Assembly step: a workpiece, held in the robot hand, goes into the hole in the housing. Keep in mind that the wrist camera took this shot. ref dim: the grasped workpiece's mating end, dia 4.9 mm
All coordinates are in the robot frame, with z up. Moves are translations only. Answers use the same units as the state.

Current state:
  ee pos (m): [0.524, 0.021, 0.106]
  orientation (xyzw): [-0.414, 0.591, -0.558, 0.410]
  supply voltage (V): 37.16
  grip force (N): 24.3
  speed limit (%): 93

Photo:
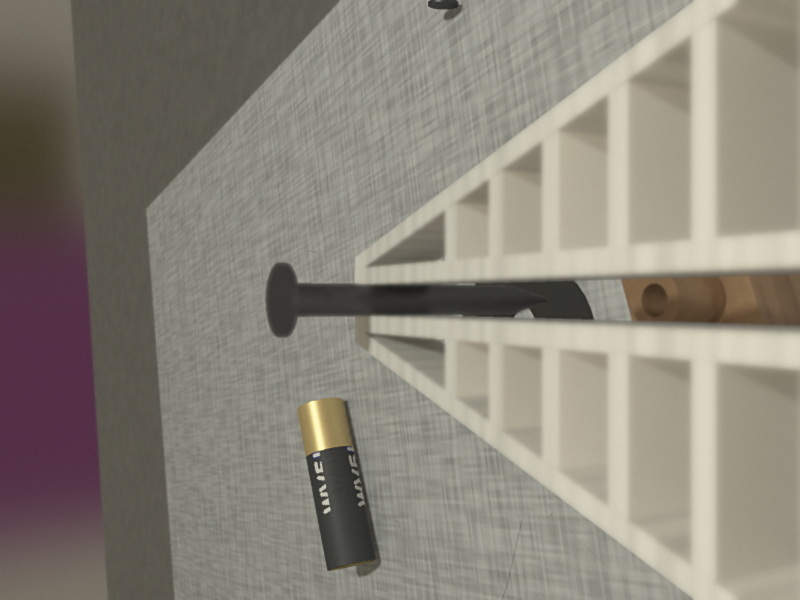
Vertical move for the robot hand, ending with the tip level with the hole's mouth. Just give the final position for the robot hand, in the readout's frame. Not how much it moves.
[0.524, 0.021, 0.089]

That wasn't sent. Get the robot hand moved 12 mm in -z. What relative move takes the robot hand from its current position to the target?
[0.000, 0.000, -0.012]

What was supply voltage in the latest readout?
37.16 V
